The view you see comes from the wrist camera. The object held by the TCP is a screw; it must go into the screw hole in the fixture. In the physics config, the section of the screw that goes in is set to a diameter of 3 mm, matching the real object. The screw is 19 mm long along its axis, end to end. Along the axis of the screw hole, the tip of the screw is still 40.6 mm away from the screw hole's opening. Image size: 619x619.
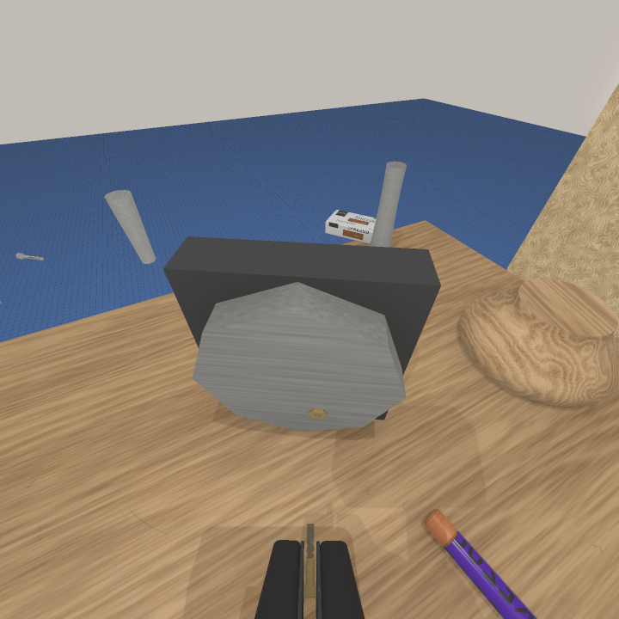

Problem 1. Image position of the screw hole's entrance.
(318, 415)
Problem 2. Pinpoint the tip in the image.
(310, 523)
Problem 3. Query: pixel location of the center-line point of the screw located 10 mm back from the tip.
(310, 560)
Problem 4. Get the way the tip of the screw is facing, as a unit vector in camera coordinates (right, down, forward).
[0.01, -0.73, 0.68]
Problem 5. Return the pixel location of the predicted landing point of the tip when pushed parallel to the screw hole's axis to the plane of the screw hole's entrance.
(318, 414)
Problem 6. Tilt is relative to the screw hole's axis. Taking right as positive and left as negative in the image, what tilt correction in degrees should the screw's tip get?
4.9°
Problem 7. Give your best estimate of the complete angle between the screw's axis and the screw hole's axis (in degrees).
5.2
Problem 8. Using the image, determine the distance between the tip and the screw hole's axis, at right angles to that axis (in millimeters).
0.9
